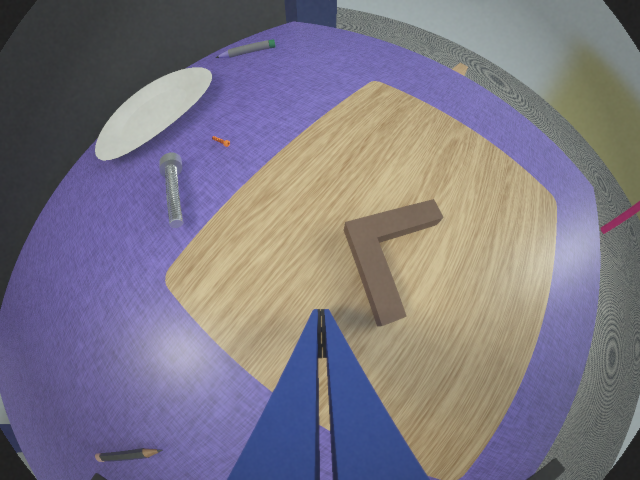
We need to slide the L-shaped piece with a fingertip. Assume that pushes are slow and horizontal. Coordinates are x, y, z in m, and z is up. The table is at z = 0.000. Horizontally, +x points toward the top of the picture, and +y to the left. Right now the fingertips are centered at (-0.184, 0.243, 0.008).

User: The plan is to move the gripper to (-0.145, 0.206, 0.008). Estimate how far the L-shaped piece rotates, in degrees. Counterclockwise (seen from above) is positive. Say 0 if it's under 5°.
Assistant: 0

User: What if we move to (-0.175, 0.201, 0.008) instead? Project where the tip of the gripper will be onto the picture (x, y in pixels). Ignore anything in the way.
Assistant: (390, 304)

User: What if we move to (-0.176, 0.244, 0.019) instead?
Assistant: (320, 305)
